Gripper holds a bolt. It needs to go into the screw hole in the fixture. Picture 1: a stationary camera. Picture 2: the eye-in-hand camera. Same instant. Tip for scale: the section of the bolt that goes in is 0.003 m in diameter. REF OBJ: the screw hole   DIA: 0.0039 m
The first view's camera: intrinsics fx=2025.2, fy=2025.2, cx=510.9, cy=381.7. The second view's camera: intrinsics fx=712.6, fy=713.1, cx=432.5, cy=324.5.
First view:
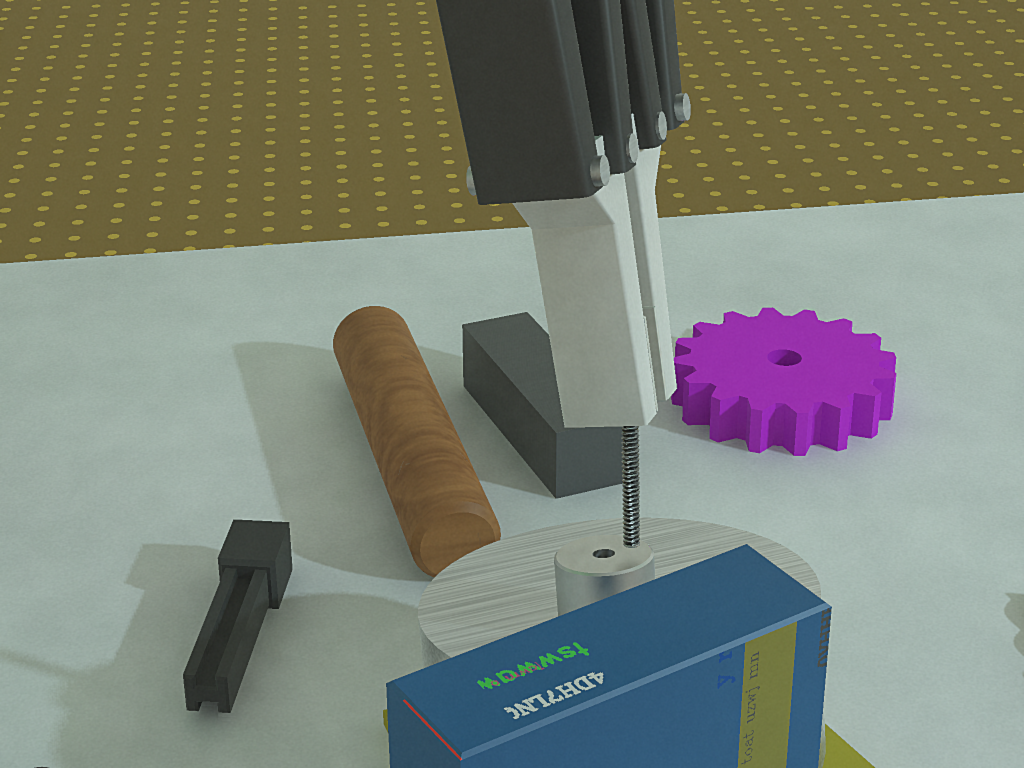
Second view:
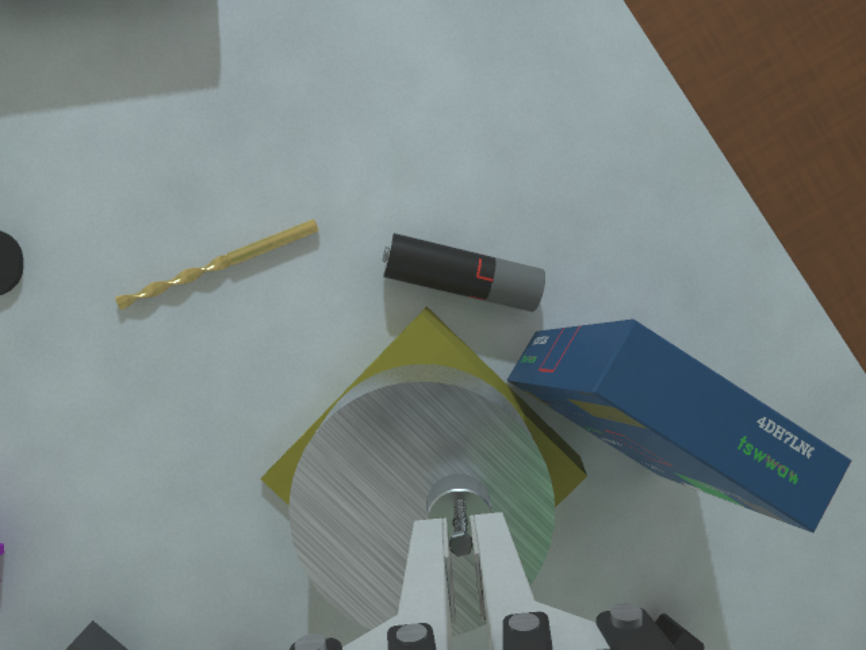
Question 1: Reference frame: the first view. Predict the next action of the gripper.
Tilt the bolt's rear end 2.6 degrees to the left, pivoting on its leading end. Shift the bolt 0.48 cm to the left and 0.21 cm away from the viewer. Then push it straight in.
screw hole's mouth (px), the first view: (603, 553)
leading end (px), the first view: (631, 545)
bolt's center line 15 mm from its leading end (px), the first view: (630, 461)
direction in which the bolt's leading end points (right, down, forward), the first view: [0.03, 0.95, 0.31]
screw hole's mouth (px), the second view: (460, 522)
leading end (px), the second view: (460, 504)
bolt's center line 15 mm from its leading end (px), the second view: (460, 525)
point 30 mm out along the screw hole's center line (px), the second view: (465, 576)
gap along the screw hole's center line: 0.21 cm
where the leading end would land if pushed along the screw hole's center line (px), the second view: (459, 501)
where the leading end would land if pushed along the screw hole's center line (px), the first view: (632, 556)
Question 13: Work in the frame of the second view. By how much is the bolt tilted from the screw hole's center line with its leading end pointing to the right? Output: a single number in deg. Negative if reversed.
1.5
